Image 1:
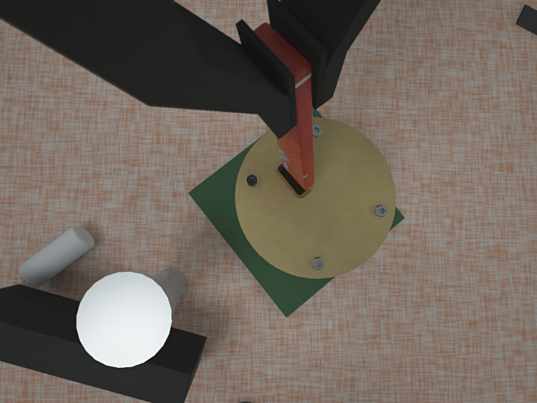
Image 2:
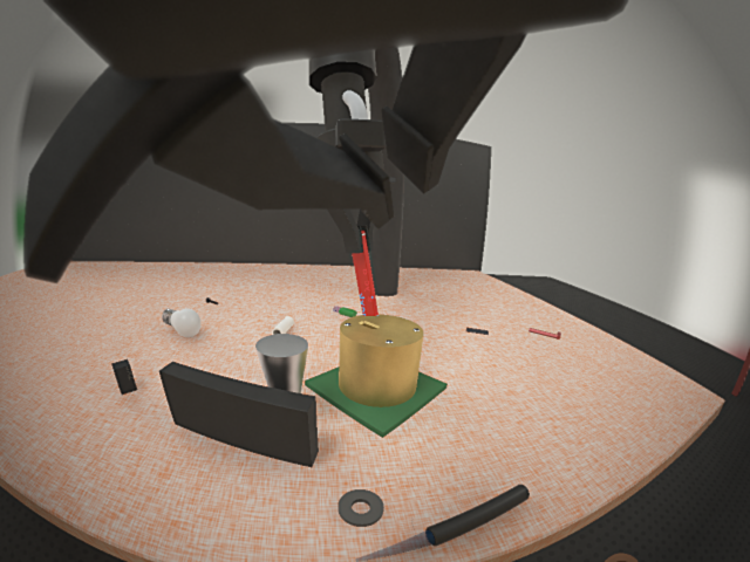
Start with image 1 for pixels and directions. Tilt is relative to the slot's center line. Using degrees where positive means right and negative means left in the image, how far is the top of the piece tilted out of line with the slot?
-11°
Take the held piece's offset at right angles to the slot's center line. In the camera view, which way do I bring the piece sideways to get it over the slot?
To the left
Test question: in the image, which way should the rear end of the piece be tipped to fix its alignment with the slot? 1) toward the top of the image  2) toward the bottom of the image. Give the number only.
2
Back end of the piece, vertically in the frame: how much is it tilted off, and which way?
11°, up
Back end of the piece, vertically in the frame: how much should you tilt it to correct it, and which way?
11°, down
